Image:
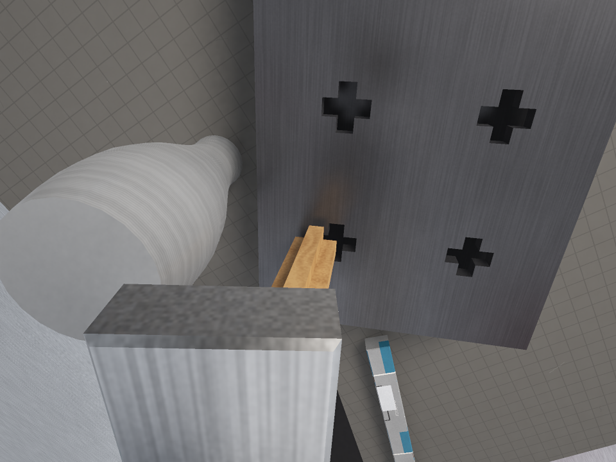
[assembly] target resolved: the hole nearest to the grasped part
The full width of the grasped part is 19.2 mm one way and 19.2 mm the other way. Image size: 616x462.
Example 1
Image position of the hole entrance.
[335, 243]

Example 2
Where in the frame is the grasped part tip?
[315, 244]

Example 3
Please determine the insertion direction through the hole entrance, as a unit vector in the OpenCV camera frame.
[0.16, -0.41, 0.90]

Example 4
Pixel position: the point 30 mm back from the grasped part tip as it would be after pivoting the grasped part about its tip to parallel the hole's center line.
[304, 278]

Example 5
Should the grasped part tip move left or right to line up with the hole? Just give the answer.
Right

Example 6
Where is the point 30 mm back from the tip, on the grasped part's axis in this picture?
[304, 276]

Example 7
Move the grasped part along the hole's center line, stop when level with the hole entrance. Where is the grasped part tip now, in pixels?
[317, 240]

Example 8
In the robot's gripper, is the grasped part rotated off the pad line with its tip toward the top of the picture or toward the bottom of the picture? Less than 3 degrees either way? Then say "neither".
neither

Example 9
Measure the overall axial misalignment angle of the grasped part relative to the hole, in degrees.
1 degree
